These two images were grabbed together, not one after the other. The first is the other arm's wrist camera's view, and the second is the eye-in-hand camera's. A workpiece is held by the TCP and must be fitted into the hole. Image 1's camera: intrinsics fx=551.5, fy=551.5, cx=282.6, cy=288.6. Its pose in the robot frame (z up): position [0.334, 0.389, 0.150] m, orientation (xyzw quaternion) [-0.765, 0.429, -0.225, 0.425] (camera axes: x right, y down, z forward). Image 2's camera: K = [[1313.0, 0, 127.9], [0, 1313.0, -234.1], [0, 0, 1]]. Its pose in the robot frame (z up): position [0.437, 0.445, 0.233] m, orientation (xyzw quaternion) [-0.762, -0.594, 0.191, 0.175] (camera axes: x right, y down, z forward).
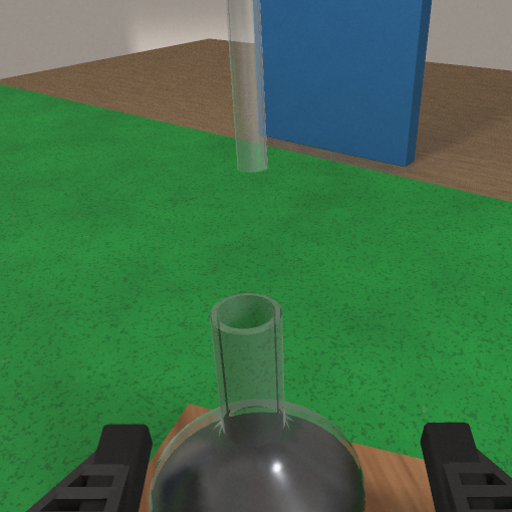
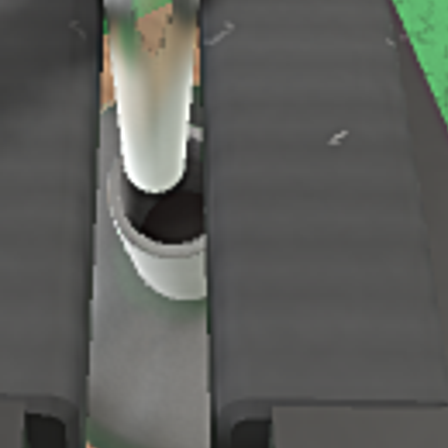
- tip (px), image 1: [252, 167]
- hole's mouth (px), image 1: [245, 311]
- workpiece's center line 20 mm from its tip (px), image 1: [245, 43]
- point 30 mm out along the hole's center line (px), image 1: [235, 166]
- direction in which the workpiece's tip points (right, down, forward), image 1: [0.03, 0.88, 0.47]
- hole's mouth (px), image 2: [172, 188]
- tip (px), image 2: [154, 161]
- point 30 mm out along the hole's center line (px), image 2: [154, 114]
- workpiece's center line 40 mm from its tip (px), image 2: [152, 38]
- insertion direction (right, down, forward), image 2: [0.08, 0.49, 0.87]
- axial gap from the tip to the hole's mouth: 28.7 mm
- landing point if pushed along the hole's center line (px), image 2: [172, 224]
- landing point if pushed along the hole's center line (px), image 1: [259, 303]
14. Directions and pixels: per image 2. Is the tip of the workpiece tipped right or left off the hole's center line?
left
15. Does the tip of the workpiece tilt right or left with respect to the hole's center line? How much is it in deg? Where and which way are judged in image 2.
left, 4°
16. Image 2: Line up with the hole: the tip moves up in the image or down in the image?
up
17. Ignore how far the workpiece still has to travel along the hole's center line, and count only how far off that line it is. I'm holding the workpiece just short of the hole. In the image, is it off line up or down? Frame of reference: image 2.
down
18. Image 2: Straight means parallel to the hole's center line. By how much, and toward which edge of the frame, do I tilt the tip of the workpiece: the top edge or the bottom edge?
3° toward the bottom edge
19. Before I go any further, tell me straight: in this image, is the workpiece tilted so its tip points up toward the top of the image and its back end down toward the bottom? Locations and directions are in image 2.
Yes
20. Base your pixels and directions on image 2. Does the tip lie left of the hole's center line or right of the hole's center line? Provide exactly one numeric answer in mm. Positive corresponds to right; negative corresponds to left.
-0.1
